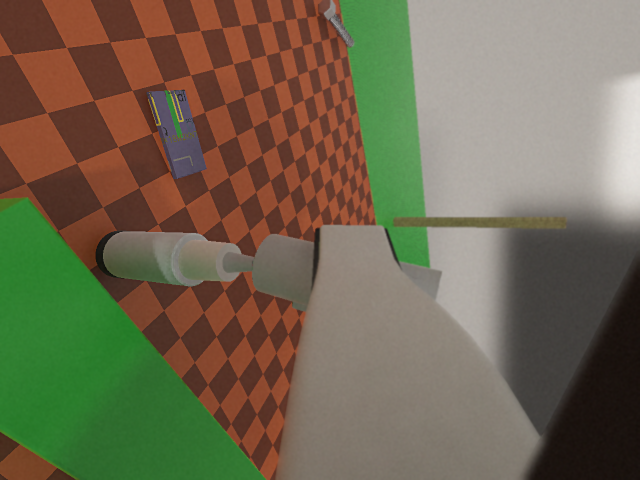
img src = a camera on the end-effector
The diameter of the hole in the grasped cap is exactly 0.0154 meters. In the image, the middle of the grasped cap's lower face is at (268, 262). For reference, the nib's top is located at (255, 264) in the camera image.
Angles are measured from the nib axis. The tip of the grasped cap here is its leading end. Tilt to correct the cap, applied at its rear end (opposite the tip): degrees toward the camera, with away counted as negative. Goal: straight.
7°

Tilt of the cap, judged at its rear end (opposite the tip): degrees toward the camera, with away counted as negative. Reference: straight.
-7°

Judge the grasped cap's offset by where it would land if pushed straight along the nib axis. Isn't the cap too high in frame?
Yes

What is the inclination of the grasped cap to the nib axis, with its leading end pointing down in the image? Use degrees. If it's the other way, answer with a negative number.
-9

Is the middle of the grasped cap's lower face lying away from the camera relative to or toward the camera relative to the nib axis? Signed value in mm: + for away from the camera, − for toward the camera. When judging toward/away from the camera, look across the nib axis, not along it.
1.5

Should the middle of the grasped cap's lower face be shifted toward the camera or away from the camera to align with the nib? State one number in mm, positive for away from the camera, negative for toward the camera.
-1.5
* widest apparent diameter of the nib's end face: 13 px
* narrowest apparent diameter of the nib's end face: 8 px
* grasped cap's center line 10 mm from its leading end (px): (296, 269)
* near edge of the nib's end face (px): (251, 264)
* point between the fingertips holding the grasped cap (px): (348, 276)
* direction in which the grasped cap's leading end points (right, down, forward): [-0.91, -0.20, 0.36]
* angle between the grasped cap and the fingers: 67°
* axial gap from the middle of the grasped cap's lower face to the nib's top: 3.6 mm
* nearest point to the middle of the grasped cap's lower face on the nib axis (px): (265, 265)
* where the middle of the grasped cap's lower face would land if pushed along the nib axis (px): (259, 262)
